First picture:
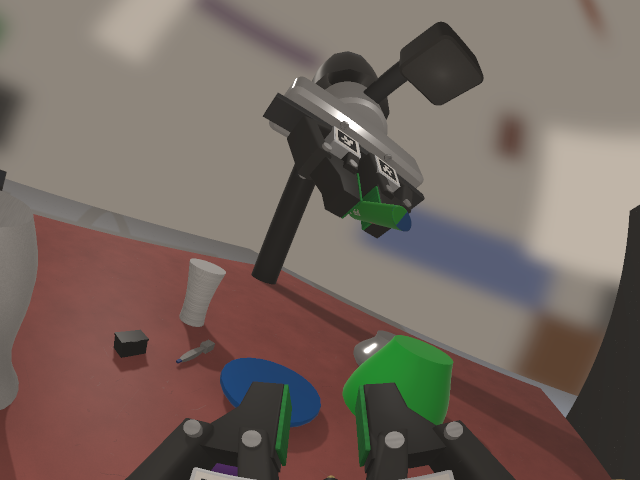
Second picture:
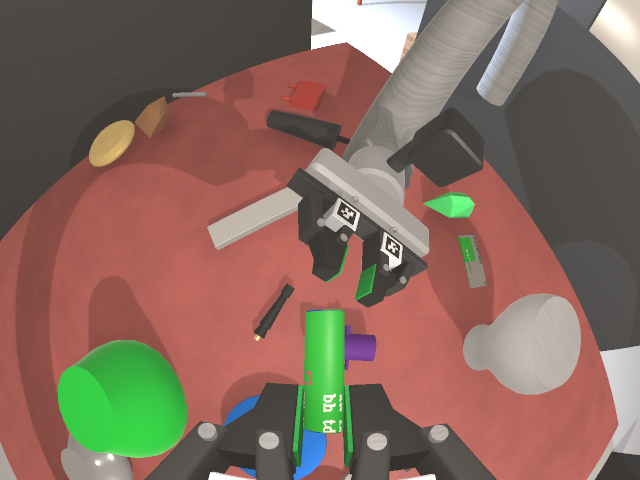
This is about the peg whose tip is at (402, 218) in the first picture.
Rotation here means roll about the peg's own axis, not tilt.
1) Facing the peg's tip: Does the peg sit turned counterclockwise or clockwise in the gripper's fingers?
clockwise

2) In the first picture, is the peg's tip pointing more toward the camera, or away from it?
toward

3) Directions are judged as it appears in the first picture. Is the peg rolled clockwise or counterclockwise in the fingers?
clockwise
